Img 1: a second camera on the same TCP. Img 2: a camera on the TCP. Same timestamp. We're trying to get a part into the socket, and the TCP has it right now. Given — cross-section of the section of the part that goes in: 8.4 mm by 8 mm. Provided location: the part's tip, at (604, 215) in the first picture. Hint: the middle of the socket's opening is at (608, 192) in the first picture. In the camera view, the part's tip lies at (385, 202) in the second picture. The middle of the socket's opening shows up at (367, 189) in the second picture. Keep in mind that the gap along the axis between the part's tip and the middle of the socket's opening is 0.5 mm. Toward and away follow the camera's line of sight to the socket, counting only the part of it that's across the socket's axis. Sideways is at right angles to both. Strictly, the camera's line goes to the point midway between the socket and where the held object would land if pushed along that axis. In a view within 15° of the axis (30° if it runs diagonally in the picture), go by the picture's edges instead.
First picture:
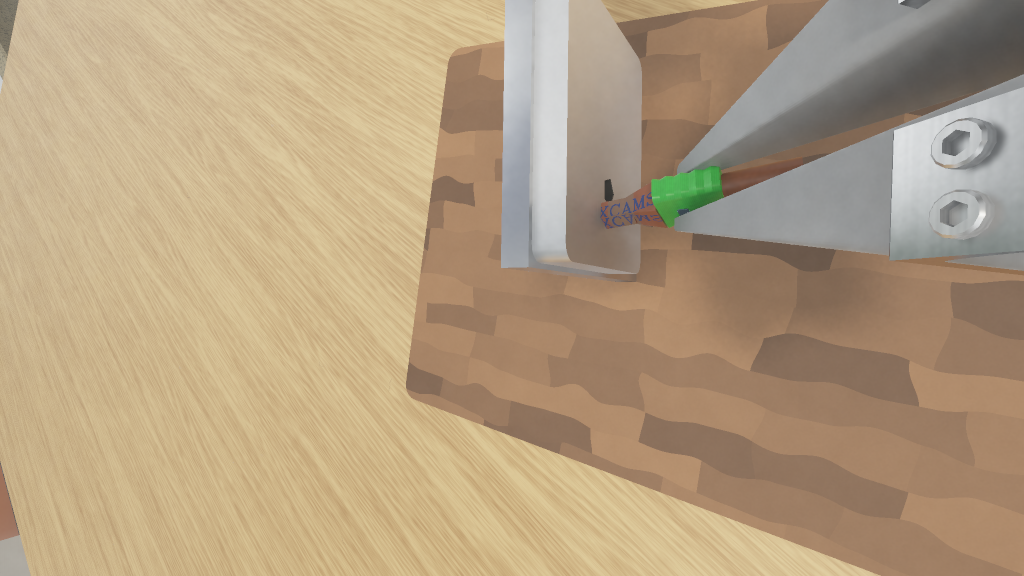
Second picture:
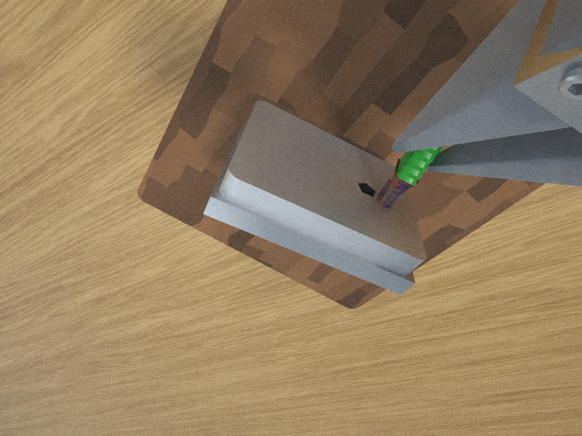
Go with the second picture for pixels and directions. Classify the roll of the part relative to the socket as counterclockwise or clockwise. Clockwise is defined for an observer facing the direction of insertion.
Clockwise

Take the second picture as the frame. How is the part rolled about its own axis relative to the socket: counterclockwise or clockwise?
Clockwise

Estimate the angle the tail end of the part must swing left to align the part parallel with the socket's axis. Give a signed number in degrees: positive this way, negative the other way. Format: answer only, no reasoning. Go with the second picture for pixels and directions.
-5

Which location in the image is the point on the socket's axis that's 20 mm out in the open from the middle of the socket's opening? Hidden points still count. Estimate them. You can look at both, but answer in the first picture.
(672, 184)

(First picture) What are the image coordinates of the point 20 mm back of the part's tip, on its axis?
(669, 202)

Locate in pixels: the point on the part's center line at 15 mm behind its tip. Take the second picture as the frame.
(404, 175)

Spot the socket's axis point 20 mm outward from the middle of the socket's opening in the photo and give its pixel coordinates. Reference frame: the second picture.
(395, 153)

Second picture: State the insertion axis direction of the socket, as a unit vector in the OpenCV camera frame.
[-0.43, 0.66, 0.62]

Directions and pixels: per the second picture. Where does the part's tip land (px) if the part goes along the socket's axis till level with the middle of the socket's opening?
(384, 203)

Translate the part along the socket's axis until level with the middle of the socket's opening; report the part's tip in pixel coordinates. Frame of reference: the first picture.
(603, 215)
